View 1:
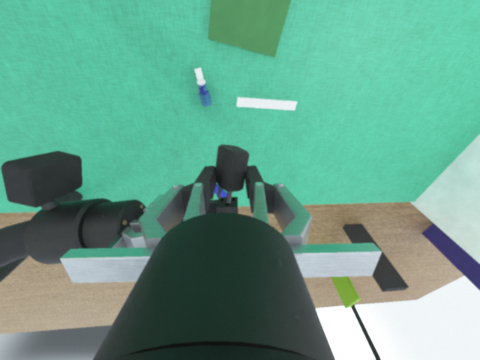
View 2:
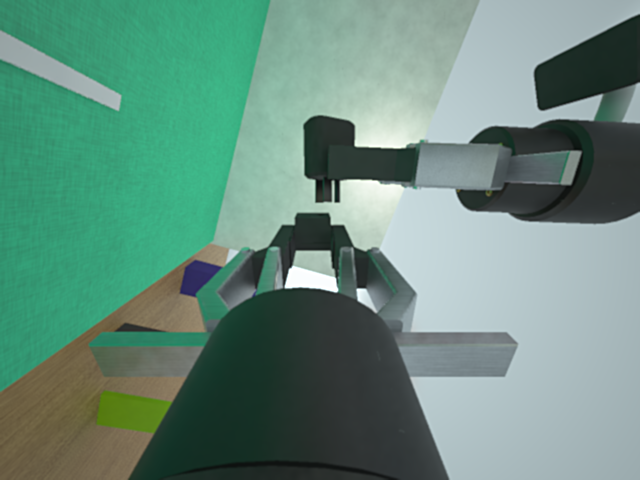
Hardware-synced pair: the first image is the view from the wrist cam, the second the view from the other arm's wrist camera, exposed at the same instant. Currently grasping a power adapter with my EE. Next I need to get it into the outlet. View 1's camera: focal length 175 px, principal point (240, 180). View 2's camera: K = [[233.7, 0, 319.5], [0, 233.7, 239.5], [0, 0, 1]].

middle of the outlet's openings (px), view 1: (227, 201)
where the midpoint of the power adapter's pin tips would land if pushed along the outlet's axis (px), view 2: (329, 214)
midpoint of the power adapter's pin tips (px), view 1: (225, 199)
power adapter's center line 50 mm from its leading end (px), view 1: (233, 152)
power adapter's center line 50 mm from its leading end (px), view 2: (329, 128)
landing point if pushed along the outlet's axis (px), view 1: (226, 207)
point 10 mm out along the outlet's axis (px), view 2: (312, 200)
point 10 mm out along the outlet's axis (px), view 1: (227, 193)
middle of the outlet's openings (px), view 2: (312, 214)
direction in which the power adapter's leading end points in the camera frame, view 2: [0.01, 0.99, 0.11]
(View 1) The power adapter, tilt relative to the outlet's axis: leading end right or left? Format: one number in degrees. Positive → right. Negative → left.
-9
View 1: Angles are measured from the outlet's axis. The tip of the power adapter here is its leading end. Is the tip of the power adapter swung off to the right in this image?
No.
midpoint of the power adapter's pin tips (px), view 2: (329, 202)
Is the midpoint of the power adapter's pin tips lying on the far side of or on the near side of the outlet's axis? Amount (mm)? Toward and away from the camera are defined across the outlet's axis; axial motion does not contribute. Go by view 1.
near side, 12.1 mm
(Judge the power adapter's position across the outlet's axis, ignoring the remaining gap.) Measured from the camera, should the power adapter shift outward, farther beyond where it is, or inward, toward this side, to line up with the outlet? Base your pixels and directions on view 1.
Outward
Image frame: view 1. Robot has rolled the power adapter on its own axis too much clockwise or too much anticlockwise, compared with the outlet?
anticlockwise
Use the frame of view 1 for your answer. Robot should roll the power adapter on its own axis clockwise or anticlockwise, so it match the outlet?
clockwise
